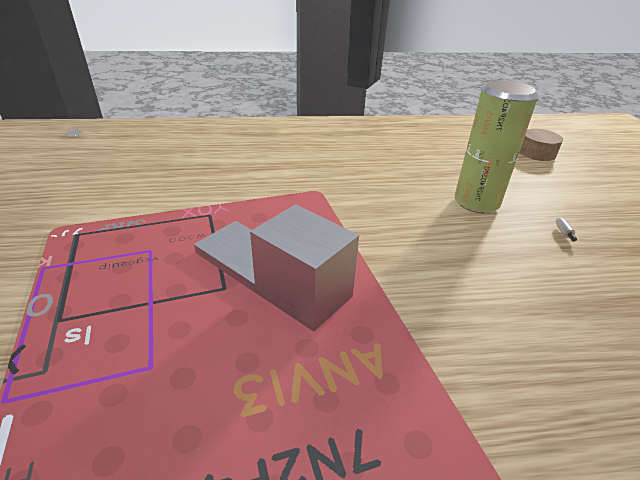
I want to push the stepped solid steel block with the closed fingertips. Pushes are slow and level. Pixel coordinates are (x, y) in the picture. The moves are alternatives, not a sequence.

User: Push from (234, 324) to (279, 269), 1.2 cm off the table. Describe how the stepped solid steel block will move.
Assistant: It slides, and turns clockwise by about 40° (seen from above).

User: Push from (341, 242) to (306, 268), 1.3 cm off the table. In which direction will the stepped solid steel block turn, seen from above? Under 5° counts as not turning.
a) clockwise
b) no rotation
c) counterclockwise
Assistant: b

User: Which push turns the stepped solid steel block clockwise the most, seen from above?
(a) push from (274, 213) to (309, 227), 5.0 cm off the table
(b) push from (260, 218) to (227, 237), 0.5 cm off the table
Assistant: (a)

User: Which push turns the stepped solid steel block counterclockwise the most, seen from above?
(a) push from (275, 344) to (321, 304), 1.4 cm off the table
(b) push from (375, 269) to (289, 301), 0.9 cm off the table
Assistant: (a)
